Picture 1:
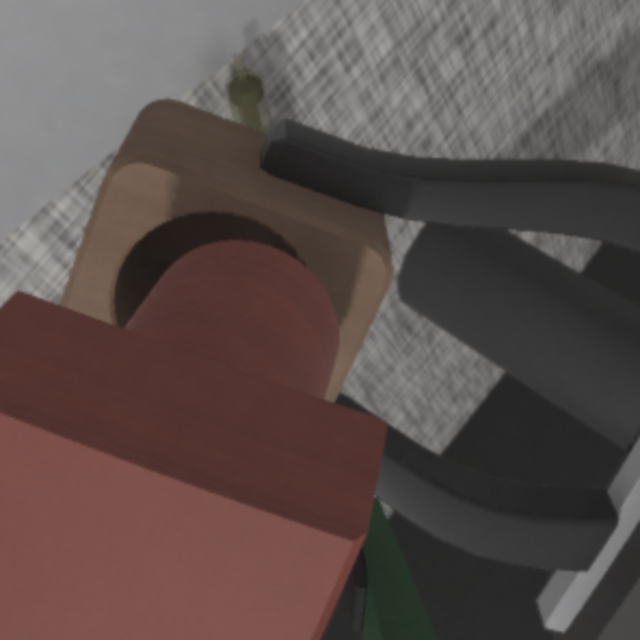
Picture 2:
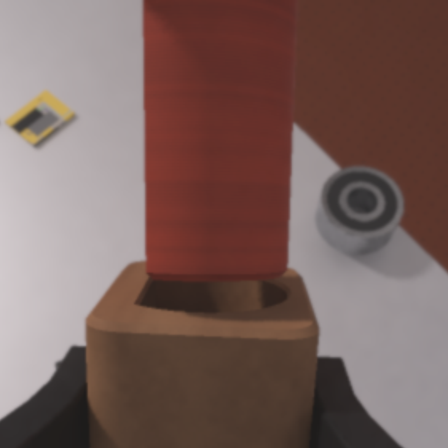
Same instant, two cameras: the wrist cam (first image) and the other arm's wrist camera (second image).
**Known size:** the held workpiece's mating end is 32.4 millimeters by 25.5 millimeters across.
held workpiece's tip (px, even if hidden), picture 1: [243, 329]
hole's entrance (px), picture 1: [212, 308]
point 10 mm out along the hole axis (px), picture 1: [207, 334]
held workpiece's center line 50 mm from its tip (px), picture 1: [165, 486]
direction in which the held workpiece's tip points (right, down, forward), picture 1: [0.21, -0.31, 0.93]
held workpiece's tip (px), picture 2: [199, 274]
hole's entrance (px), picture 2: [199, 287]
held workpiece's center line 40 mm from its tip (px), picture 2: [201, 38]
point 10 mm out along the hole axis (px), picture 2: [201, 235]
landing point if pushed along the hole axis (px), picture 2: [198, 295]
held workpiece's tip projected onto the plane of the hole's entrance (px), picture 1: [245, 319]

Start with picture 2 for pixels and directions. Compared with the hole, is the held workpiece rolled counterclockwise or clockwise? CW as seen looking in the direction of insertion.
counterclockwise

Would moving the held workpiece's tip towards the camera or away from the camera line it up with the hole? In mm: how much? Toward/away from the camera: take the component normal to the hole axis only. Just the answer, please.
away, 6 mm

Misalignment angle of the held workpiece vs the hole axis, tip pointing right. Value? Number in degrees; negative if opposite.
1

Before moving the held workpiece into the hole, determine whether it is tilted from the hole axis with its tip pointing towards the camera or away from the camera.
towards

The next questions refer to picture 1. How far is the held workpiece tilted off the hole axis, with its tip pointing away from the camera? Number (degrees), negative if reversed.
0
